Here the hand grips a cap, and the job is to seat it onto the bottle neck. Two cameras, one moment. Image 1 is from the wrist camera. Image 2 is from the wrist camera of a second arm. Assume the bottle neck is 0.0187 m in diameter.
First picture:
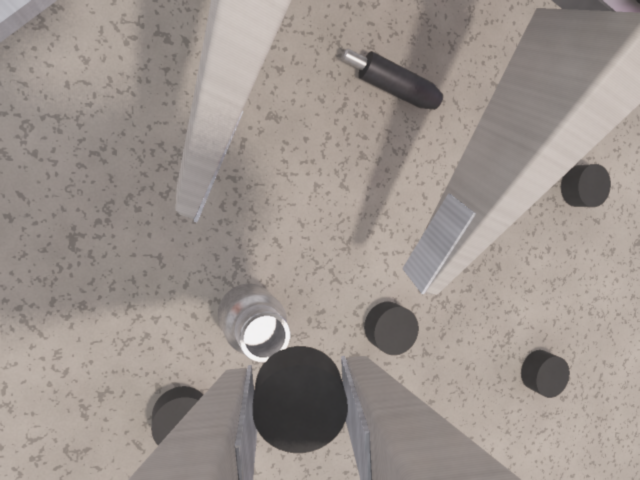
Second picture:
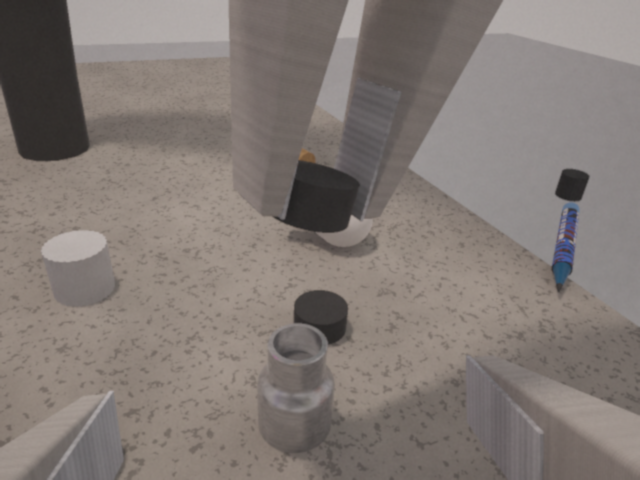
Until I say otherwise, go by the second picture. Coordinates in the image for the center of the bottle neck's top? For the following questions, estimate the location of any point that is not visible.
(297,342)
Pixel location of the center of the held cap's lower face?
(306,215)
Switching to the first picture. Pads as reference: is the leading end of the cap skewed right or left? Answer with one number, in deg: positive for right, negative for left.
0.0
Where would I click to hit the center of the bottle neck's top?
(265,337)
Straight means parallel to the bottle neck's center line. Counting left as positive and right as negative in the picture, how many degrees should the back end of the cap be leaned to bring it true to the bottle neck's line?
-14.1°
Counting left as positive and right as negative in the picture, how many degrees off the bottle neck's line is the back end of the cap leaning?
14.1°
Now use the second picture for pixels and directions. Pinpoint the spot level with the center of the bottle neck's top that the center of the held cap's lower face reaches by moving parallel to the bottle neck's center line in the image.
(300,342)
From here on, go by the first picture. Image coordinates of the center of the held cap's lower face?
(298,386)
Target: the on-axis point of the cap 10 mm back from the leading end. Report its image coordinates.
(300,406)
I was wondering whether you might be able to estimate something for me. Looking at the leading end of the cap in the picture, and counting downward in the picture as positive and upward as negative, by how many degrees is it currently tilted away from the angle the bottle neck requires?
-3.9°
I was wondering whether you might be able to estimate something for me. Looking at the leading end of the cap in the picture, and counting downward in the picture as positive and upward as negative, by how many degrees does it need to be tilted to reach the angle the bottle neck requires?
+3.9°
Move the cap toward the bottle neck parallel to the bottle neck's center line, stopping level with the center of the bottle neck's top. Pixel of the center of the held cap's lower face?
(263,336)
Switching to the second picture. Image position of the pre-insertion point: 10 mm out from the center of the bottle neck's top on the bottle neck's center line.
(298,317)
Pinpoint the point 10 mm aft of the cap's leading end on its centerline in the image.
(314,179)
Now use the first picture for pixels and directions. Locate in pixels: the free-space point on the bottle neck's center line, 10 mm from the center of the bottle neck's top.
(271,346)
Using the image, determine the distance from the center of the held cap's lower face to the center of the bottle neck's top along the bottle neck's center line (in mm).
45.2 mm
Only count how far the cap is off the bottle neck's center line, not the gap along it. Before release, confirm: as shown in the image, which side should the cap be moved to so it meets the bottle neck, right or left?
Right
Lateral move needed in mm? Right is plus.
0.8 mm
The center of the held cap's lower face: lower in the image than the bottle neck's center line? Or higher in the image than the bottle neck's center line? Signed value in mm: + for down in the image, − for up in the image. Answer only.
-0.5
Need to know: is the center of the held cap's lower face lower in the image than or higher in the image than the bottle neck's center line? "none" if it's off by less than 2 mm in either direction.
none
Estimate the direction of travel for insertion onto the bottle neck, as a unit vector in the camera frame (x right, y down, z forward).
[-0.33, -0.09, 0.94]
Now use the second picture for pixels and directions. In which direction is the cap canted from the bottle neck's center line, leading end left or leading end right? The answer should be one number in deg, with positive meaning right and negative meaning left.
-11.1
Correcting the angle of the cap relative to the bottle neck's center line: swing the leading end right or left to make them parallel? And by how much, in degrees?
right, 11.1°
